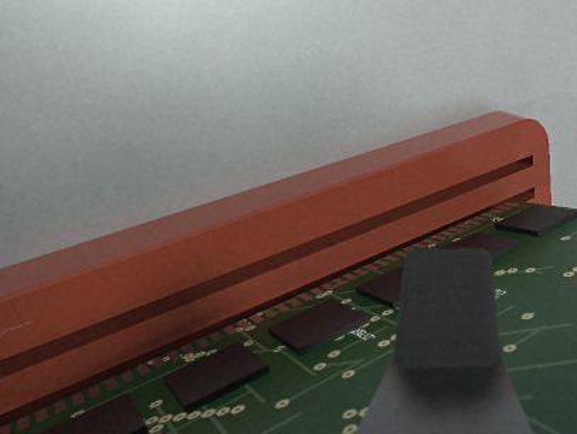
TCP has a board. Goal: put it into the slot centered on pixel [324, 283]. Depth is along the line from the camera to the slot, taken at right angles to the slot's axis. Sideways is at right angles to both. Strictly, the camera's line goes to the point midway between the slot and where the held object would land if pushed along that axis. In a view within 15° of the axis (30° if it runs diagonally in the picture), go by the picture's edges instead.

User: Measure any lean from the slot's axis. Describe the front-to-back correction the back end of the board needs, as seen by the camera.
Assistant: Leaning away from the camera

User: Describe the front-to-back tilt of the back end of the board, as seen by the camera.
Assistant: Leaning toward the camera

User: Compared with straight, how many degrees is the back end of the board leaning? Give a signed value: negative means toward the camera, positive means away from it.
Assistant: -11°

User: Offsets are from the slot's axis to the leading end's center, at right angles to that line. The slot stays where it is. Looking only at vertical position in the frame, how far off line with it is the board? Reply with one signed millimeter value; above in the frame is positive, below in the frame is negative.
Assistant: -6.0 mm

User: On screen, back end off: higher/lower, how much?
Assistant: Higher, 7°

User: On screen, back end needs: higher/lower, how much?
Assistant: Lower, 7°

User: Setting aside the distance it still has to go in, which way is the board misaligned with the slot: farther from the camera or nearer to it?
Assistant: Nearer

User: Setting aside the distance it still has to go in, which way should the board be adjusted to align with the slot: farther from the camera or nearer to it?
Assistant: Farther
